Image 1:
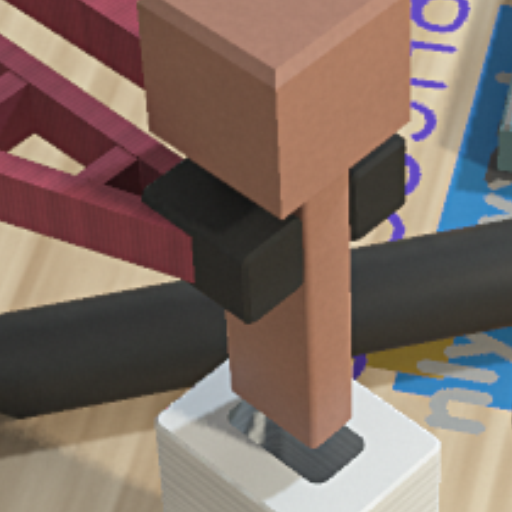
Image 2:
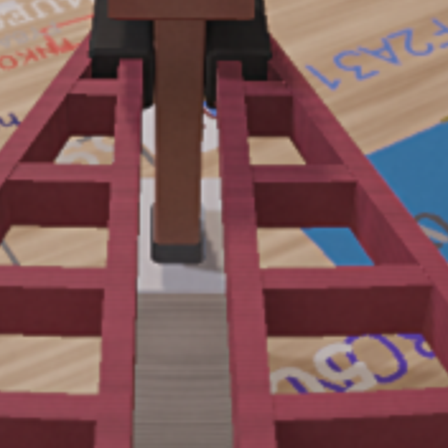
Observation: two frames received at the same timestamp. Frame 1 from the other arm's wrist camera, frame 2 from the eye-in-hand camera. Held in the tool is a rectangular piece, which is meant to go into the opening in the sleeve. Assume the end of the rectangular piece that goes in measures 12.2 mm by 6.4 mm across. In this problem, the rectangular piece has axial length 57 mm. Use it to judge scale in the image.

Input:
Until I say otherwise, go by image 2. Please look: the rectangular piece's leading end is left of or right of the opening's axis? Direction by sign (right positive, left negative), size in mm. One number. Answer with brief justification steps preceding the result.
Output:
Tip at (176, 218), opening at (177, 231)
Gap along the axis ≈ 3.1 mm
Pushed straight in, it lands at (176, 234)
Its miss has a component of 1.2 px left
Scale that way ≈ 6.83 px/mm
Offset = 1.2 / 6.83 = 0.2 mm
So: -0.2

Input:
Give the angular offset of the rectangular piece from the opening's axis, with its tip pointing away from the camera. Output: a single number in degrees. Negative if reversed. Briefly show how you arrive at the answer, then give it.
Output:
If it were straight, the rectangular piece would be seen about 47° from end-on
It's seen about 47° from end-on
Its top leans 47 - 47 = 0°
So: 0
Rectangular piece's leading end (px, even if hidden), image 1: (291, 406)
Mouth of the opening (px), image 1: (296, 430)
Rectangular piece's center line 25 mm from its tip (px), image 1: (284, 240)
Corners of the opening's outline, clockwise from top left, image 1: (221, 417), (274, 374), (371, 444), (318, 489)
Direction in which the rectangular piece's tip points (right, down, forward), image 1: [0.07, 0.71, 0.70]
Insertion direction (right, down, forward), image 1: [0.07, 0.71, 0.70]
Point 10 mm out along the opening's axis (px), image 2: (178, 180)
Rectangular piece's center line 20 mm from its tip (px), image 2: (178, 110)
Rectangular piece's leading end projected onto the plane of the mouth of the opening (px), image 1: (292, 426)

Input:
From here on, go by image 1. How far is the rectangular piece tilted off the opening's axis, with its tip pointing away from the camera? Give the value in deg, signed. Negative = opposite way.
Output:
0
